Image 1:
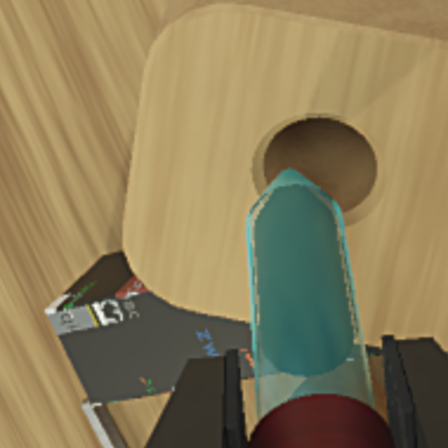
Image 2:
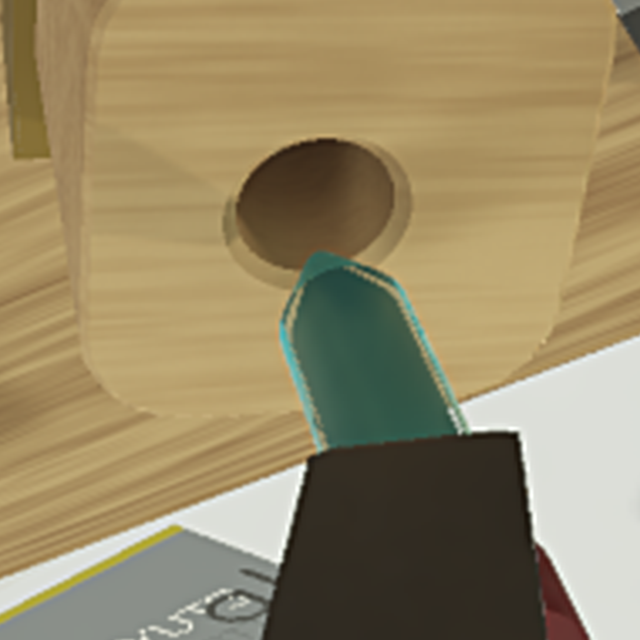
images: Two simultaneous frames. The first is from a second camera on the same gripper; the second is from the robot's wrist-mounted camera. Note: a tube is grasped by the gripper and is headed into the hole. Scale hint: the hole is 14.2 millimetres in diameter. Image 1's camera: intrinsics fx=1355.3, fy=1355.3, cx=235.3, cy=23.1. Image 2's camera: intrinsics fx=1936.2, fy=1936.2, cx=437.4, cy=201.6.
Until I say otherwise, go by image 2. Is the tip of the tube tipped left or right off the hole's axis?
Left

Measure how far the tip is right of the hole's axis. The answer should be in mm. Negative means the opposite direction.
-1.2

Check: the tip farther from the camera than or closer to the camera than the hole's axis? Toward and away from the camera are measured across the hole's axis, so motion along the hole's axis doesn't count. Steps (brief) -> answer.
Image 2: tip at (321, 264), hole at (318, 214)
Image 1: tip at (289, 178), hole at (319, 173)
Let g be the gap along the axis, d the offset away from image 2's camera, and s the offset to the right in image 2
s ≈ -1.2 mm
In image 2 it looks 4.2 mm out along the axis: 0.61 g + 0.79 d = 4.2
In image 1 it looks -3.6 mm across the axis (right is positive): -0.97 d + 0.25 s = -3.6
Solving: g = 2.5 mm, d = 3.4 mm
Final answer: Farther

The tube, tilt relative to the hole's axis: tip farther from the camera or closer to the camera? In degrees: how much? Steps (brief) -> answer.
Tip at (321, 264)
20 mm back along its center line: (372, 389)
If it were straight, that would be at (370, 416)
The difference has a component of 23.4 px closer to the camera
At about 9.25 px/mm, that's 23.4 / 9.25 = 2.5 mm
Its rear end leans asin(2.5 / 20) = 7° that way, so its tip points farther from the camera
Final answer: Farther, 7°
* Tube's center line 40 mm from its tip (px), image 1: (314, 403)
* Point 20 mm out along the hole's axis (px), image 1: (310, 266)
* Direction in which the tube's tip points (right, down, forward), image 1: [-0.03, -0.43, 0.90]
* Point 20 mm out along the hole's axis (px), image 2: (367, 361)
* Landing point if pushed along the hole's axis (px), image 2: (315, 247)
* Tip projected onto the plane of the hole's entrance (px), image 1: (290, 168)
